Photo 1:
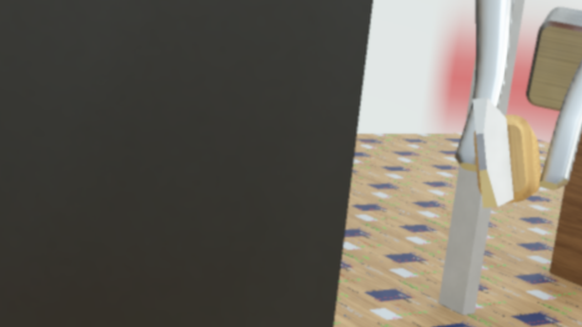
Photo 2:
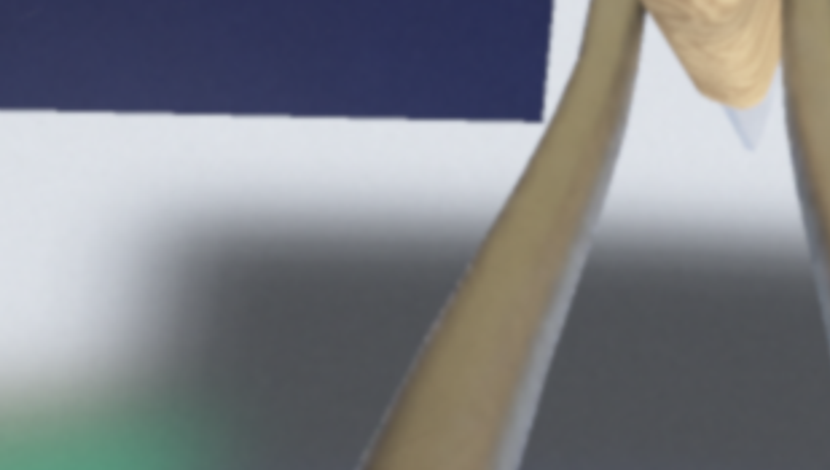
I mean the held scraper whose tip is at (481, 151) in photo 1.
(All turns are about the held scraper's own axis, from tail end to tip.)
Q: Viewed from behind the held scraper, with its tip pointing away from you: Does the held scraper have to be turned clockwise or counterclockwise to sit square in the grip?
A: counterclockwise
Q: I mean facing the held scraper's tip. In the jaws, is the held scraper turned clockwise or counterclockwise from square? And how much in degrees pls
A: counterclockwise, 19 degrees
